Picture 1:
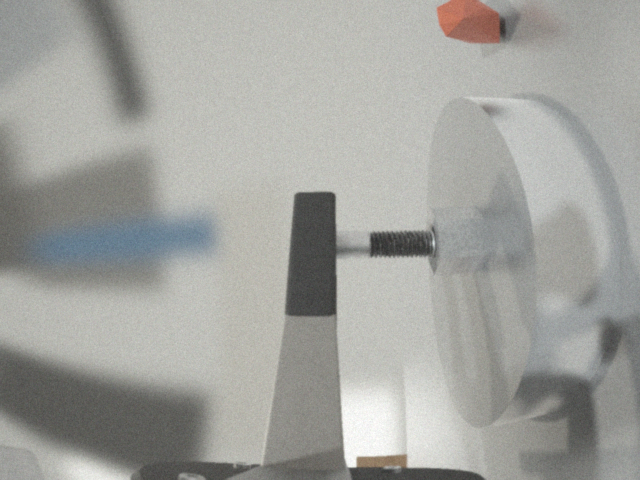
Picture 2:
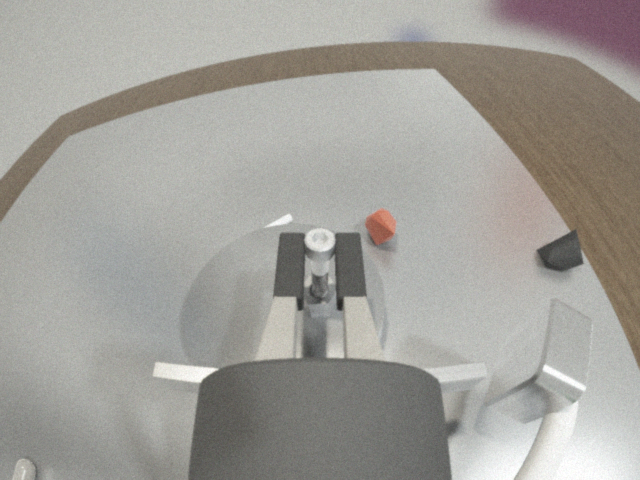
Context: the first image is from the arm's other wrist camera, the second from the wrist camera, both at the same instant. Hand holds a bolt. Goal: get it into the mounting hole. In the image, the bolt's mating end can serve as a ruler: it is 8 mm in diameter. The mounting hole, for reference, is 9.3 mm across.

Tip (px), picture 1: (431, 243)
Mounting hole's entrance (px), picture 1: (432, 241)
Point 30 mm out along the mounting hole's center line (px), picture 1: (329, 248)
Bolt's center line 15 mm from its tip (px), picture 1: (380, 244)
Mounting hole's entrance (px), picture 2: (318, 289)
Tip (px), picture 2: (319, 290)
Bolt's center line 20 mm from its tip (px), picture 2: (319, 266)
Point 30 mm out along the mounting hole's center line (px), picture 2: (310, 251)
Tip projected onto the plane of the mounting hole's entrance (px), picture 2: (320, 291)
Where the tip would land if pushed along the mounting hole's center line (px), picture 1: (433, 243)
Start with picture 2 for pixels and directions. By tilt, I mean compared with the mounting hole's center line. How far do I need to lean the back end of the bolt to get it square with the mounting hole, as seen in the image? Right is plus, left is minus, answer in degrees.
-6°
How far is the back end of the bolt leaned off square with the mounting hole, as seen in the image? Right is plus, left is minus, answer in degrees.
6°
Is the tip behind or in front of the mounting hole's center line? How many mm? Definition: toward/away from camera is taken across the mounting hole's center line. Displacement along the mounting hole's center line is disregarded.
In front, 1.3 mm
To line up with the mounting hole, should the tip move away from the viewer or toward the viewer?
Away
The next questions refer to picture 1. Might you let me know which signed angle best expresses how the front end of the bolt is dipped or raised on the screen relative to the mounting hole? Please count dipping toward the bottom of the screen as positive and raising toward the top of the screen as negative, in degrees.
+3°
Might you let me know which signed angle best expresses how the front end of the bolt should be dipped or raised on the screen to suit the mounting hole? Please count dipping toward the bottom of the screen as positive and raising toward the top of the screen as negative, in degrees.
-3°
